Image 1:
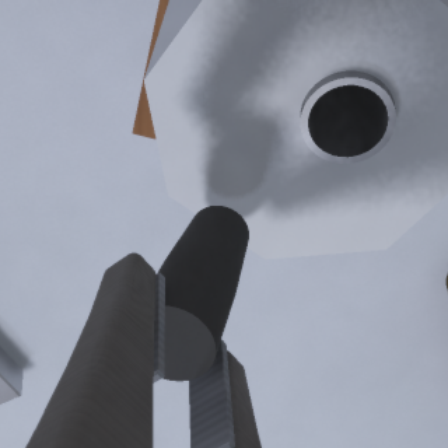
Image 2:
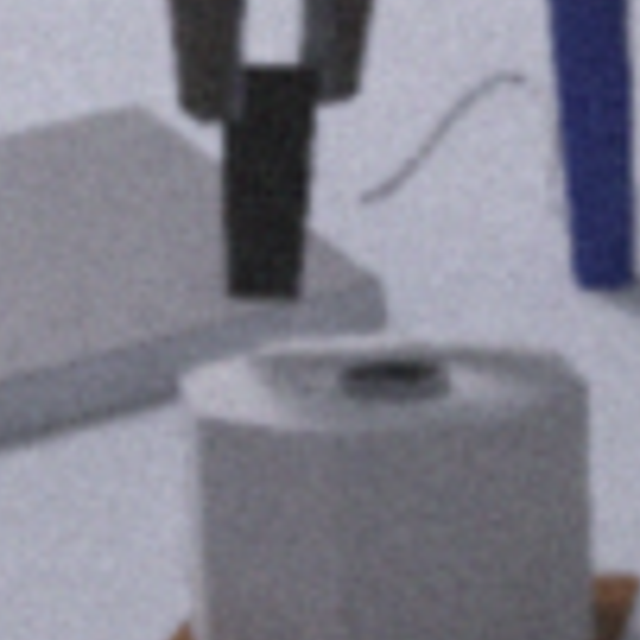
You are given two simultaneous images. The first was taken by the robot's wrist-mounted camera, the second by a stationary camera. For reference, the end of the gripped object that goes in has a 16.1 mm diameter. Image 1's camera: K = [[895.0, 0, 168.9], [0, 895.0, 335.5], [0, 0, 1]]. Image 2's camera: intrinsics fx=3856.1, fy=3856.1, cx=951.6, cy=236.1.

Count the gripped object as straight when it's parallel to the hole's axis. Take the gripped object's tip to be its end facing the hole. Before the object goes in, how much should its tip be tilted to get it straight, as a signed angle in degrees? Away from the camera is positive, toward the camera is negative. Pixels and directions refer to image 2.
+8°

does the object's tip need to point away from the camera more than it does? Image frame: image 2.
yes

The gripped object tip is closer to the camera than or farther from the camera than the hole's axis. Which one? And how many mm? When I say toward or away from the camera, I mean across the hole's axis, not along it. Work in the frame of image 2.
26.1 mm farther

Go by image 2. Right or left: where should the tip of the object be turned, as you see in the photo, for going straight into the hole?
right

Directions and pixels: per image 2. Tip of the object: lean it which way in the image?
Right
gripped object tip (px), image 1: (219, 232)
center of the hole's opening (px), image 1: (347, 122)
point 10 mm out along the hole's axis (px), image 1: (349, 145)
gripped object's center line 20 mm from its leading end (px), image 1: (198, 280)
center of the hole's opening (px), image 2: (394, 372)
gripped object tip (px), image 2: (262, 297)
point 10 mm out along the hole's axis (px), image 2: (392, 316)
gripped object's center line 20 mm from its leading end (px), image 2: (266, 186)
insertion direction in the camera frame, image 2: [0.00, 0.98, 0.22]
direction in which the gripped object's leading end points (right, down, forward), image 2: [-0.05, 1.00, 0.07]
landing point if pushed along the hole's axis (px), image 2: (264, 342)
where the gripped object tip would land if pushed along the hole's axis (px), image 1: (222, 212)
